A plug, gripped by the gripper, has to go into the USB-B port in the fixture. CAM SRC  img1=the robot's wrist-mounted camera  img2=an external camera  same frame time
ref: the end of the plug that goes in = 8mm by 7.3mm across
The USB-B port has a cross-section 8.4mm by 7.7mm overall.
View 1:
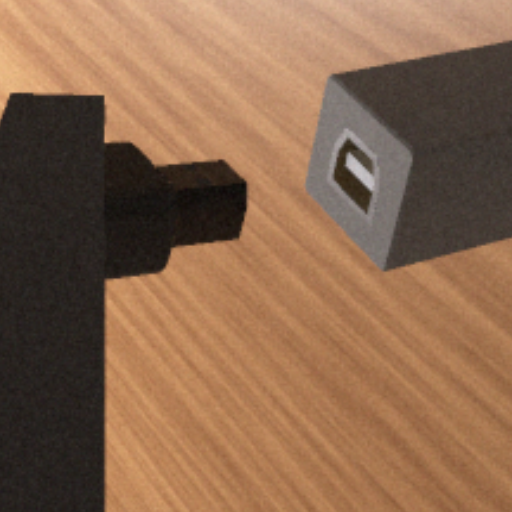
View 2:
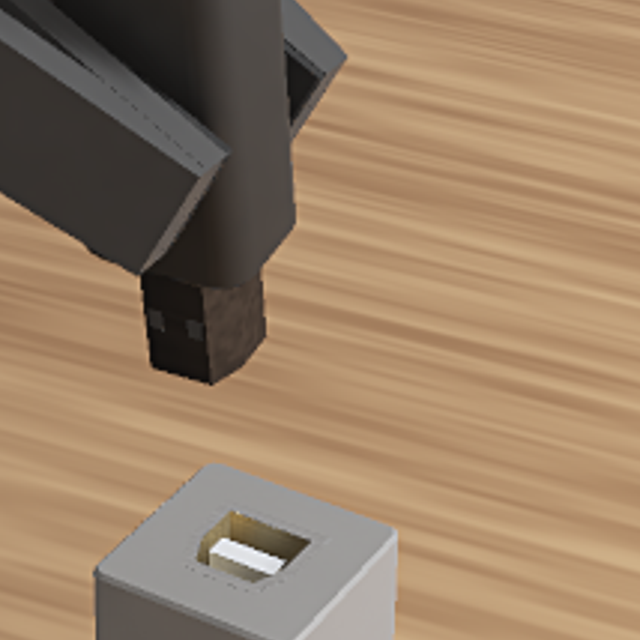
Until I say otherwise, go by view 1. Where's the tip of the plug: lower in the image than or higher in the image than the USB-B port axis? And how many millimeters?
0.6 mm higher
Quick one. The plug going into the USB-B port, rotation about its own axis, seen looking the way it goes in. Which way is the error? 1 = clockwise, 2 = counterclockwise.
2
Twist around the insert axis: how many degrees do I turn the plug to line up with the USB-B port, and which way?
4°, clockwise
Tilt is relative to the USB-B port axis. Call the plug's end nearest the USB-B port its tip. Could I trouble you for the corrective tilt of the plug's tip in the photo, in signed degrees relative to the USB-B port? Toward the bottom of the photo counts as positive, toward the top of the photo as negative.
-5°
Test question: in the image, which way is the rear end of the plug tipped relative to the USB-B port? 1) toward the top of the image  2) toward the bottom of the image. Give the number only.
1
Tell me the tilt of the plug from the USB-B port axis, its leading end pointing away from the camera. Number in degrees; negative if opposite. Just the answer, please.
5
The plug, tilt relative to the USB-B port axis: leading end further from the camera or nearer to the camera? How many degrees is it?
5 degrees further
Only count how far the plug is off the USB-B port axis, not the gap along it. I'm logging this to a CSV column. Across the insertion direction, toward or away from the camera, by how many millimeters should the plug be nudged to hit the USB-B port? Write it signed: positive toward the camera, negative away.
-3.9
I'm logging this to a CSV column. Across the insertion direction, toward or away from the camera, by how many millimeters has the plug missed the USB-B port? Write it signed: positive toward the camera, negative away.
3.9
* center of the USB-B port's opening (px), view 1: (355, 172)
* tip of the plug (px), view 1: (230, 196)
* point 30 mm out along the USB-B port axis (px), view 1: (154, 218)
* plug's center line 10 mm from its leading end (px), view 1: (160, 204)
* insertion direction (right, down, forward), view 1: [0.89, -0.18, 0.43]
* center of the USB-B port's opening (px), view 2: (247, 549)
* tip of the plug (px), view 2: (202, 352)
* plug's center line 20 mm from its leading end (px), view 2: (182, 151)
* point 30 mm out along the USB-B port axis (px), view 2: (249, 252)
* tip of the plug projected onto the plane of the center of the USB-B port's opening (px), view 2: (204, 557)
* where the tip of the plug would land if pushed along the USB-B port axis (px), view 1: (370, 164)
